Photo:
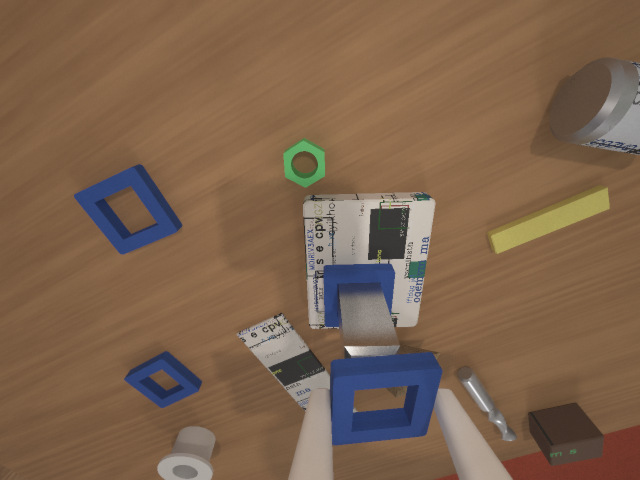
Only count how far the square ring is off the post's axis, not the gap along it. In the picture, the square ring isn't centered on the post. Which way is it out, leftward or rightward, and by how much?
Rightward, 0.8 mm
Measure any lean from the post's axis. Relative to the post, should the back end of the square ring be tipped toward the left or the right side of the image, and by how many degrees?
Toward the left side, 5.6 degrees
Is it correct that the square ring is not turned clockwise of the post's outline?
No
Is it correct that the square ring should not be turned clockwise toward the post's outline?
Yes
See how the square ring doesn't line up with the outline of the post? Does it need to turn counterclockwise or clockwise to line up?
counterclockwise
